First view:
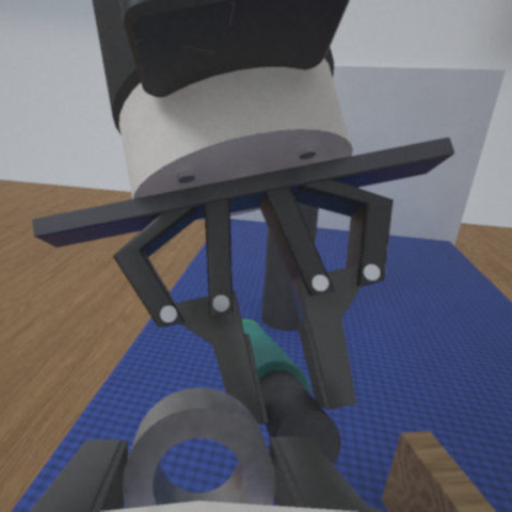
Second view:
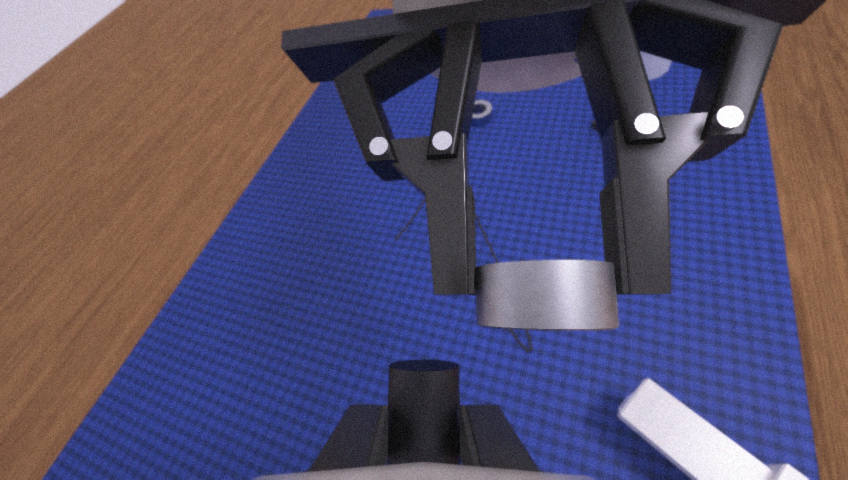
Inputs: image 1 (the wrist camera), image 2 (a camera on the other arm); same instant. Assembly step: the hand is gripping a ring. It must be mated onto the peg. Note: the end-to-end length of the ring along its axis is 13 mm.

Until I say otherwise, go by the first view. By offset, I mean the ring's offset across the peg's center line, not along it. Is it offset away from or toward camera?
Toward
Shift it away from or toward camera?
Away
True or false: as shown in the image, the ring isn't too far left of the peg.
False
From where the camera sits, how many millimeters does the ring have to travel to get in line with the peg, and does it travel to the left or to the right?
25.7 mm, to the right
